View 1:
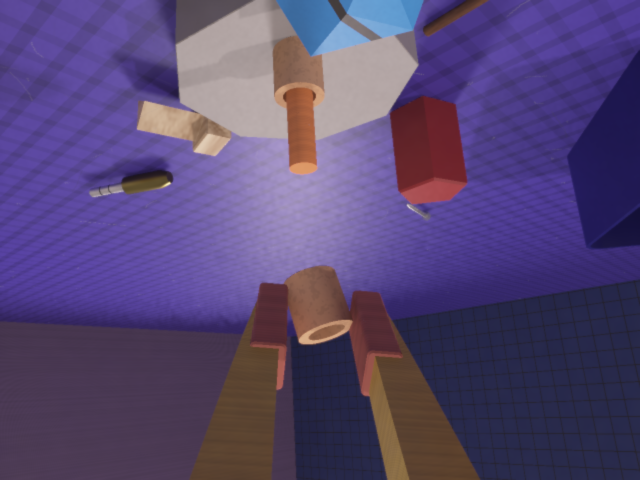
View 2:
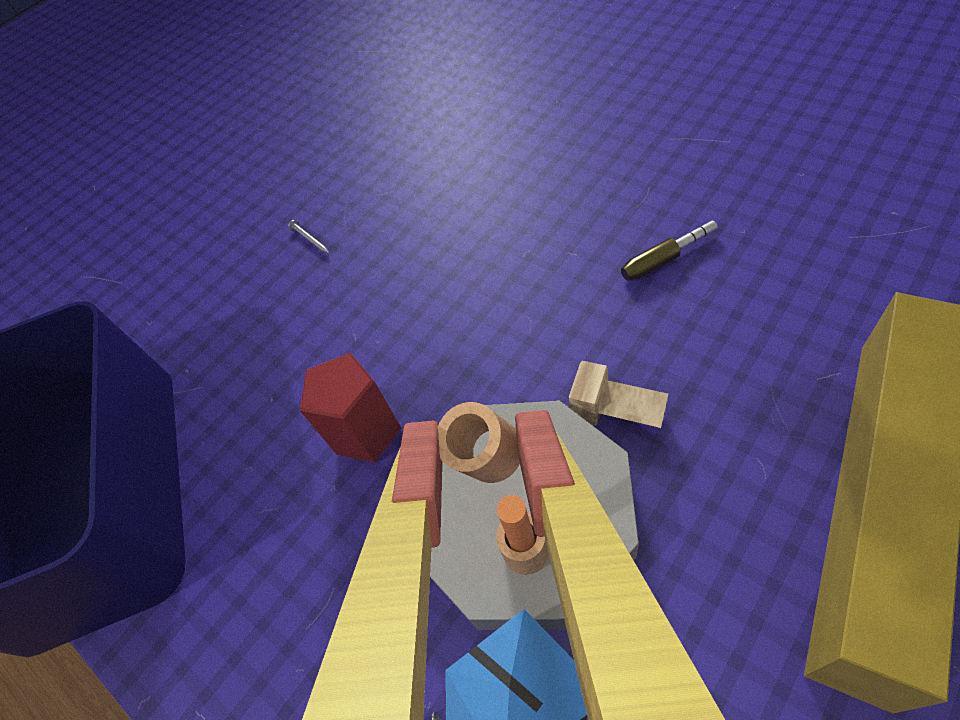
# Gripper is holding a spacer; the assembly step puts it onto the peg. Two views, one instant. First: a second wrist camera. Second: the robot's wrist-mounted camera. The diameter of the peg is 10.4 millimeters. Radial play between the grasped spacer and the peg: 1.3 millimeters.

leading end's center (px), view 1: (308, 278)
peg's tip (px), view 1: (303, 168)
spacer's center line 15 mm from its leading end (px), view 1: (321, 317)
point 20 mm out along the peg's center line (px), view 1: (306, 219)
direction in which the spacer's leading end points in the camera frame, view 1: [-0.30, -0.85, 0.44]
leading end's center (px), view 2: (492, 450)
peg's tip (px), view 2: (511, 508)
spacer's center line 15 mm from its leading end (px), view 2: (474, 440)
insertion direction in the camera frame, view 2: [0.16, 0.55, 0.82]
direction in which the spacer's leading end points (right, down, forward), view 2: [0.36, 0.33, 0.87]
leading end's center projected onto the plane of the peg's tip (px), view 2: (509, 500)
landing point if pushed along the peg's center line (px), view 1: (303, 172)
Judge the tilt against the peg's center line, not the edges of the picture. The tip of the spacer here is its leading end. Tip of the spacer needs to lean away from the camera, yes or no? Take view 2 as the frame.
No
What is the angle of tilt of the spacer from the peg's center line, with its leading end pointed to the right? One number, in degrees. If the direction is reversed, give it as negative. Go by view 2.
15
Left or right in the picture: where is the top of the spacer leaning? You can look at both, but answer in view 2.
Left
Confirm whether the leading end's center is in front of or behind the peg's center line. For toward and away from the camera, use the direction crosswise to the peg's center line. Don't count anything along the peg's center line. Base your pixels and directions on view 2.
behind
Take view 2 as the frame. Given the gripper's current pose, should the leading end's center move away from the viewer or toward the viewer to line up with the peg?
toward
